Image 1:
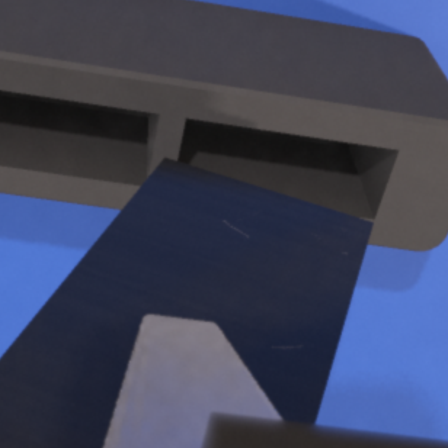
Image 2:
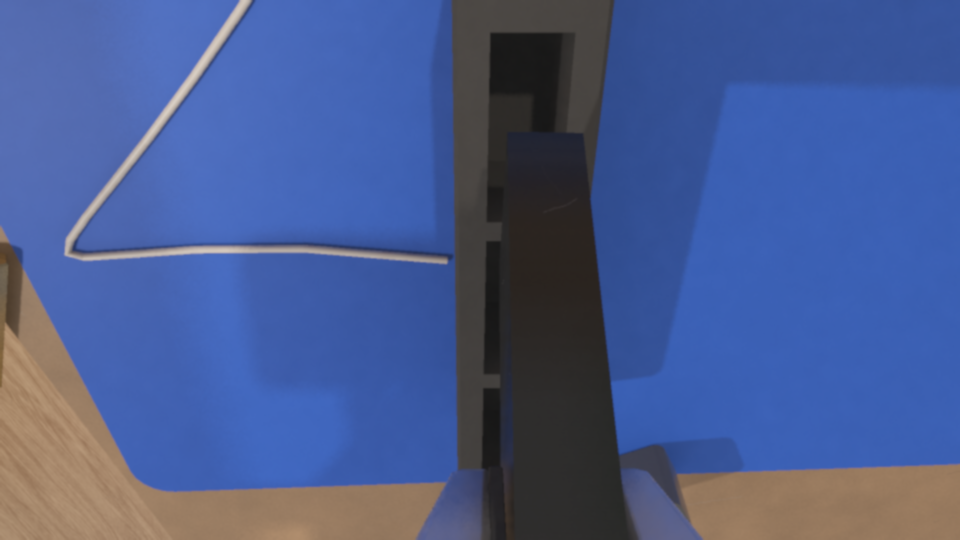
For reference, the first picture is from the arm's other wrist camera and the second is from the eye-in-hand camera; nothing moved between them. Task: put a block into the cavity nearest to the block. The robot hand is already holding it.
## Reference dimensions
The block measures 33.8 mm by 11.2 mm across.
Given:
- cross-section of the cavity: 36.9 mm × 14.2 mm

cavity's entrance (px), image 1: x=283, y=170
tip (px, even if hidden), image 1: x=259, y=217
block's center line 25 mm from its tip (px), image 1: x=216, y=299
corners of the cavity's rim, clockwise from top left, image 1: x=185, y=117, x=399, y=150, x=374, y=219, x=171, y=190
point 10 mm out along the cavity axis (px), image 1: x=290, y=200
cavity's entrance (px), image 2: x=527, y=135
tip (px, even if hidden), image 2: x=536, y=205
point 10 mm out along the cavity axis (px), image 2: x=531, y=160
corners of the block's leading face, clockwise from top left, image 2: x=511, y=132, x=578, y=133, x=555, y=262, x=502, y=261
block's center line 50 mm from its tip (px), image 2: x=550, y=507
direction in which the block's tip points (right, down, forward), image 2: [0.02, -0.82, 0.58]
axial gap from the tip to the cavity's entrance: 15.6 mm
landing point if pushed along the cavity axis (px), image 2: x=529, y=163
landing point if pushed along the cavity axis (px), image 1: x=251, y=169

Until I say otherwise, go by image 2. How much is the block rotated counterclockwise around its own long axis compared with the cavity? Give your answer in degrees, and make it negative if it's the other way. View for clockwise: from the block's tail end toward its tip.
0

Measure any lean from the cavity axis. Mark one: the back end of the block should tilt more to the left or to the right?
right

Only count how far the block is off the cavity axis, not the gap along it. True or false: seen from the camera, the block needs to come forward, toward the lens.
True

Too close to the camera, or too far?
Too far.

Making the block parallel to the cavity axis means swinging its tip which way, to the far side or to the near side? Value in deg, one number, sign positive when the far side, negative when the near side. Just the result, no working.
19

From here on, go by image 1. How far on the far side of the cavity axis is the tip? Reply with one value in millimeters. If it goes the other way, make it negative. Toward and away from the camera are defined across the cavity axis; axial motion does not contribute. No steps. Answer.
-1.5

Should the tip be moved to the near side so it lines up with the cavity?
no
